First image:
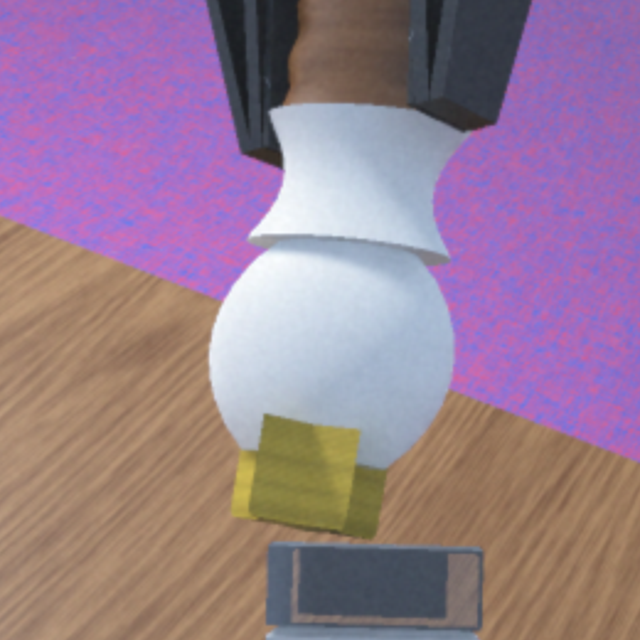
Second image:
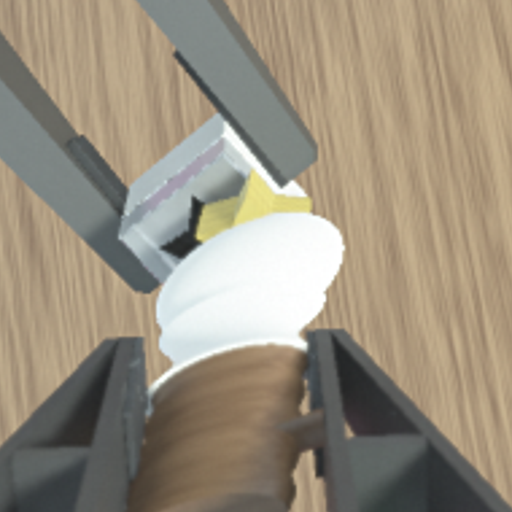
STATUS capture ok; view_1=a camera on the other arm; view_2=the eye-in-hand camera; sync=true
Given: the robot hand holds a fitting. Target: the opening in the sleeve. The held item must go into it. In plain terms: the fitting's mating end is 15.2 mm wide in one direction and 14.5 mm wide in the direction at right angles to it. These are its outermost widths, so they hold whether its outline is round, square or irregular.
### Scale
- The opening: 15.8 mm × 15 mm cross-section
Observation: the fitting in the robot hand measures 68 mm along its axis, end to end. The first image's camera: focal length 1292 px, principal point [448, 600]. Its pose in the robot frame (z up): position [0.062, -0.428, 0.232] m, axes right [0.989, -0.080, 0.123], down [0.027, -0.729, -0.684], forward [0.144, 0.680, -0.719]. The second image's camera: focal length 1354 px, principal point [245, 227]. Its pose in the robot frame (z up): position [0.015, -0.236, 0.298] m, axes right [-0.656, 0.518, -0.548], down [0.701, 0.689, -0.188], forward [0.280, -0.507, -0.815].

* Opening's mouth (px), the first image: [381, 548]
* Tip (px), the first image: [300, 526]
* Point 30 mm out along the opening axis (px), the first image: [389, 251]
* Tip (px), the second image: [260, 215]
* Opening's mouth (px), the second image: [215, 244]
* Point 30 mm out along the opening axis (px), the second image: [210, 337]
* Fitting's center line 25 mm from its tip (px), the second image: [243, 306]
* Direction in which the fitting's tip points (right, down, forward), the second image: [0.09, -0.46, 0.88]
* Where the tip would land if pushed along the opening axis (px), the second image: [259, 211]
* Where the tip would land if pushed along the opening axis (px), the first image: [300, 546]
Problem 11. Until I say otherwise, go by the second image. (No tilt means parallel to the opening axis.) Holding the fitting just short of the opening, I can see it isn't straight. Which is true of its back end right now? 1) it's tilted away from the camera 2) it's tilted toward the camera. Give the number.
1
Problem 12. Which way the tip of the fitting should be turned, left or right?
It should be turned to the left.
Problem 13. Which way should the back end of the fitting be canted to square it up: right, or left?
It should be canted right.
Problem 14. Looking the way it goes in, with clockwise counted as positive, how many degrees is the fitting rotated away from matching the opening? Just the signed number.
+16
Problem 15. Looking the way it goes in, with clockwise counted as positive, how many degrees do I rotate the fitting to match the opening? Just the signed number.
-16
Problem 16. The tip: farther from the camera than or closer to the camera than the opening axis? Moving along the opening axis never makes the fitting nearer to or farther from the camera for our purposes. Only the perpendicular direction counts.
Closer
